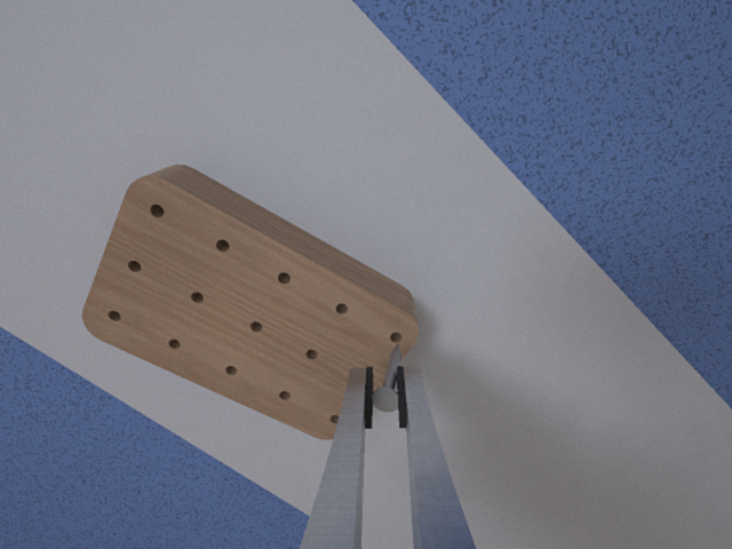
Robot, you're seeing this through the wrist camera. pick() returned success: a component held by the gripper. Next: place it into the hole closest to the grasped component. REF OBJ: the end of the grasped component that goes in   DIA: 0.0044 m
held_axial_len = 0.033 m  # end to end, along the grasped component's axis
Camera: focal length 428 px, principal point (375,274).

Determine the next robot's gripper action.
Swing the component's back end 9 degrees to the right, pivoting on its tip. Shift the component 1 mm to the left. Then slide it straight in.
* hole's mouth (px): (396,337)
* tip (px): (398,343)
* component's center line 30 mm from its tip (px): (387,394)
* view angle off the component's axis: 34 degrees
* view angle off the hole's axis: 33 degrees
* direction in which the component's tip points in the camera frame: [0.17, -0.41, 0.90]
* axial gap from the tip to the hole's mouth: 4 mm
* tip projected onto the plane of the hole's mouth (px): (397,337)
